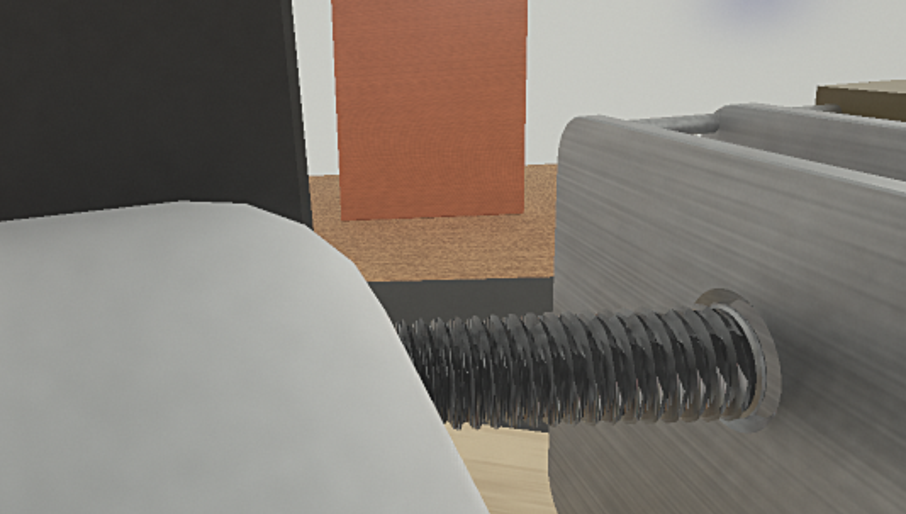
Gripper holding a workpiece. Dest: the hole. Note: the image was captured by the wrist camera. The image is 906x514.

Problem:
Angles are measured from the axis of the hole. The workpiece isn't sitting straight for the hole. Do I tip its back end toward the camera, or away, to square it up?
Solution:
Toward
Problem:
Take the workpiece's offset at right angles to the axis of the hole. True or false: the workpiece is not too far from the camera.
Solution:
True
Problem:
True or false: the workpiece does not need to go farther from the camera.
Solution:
False
